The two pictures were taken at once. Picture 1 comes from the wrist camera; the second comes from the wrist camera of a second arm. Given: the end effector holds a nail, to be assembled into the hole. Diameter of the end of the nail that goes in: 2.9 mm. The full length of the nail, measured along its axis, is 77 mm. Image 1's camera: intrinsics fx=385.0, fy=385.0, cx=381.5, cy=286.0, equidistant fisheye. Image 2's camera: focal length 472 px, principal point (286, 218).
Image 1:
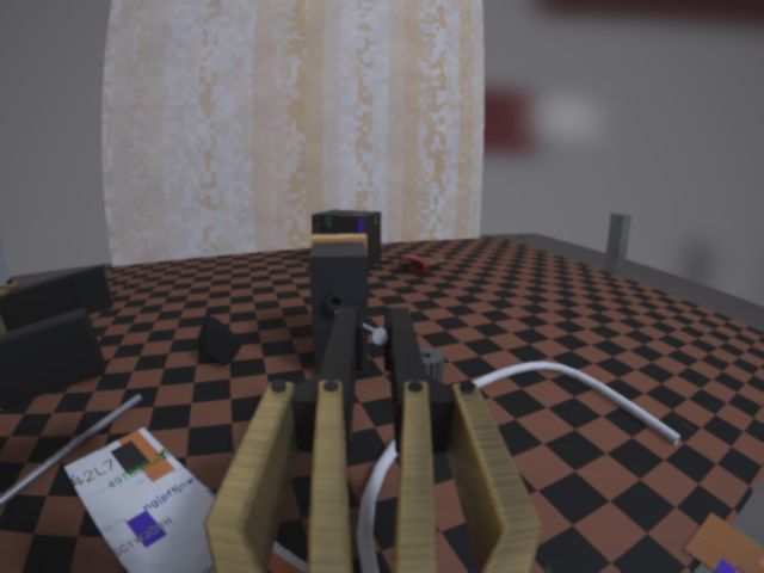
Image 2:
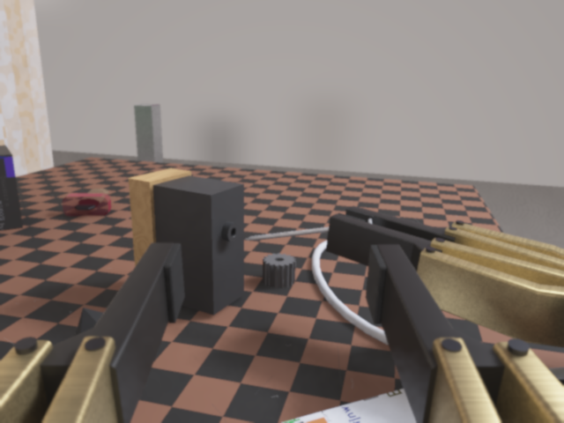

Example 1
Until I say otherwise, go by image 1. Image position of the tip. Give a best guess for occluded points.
(335, 311)

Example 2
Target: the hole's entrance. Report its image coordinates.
(335, 301)

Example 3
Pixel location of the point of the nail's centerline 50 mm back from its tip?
(360, 325)

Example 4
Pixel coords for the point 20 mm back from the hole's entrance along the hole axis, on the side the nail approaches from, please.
(335, 314)

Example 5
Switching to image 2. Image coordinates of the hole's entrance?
(233, 232)

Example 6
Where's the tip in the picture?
(245, 239)

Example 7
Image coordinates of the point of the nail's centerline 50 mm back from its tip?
(324, 230)

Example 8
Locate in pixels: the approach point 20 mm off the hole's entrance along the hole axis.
(261, 238)

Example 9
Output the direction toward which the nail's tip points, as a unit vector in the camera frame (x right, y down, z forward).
[-0.95, 0.12, 0.29]

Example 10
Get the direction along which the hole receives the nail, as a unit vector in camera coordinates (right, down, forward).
[-0.88, -0.16, 0.45]

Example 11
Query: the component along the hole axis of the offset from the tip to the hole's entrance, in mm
9 mm

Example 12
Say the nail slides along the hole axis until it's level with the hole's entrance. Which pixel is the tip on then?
(233, 236)

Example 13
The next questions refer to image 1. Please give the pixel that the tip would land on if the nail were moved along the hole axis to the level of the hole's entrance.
(335, 306)

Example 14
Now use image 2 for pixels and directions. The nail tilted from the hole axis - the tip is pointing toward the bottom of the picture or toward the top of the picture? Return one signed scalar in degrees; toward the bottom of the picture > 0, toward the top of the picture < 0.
18

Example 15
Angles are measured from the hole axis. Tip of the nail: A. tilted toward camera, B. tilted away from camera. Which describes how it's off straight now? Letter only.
A

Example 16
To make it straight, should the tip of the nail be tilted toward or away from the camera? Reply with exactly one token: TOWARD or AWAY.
AWAY
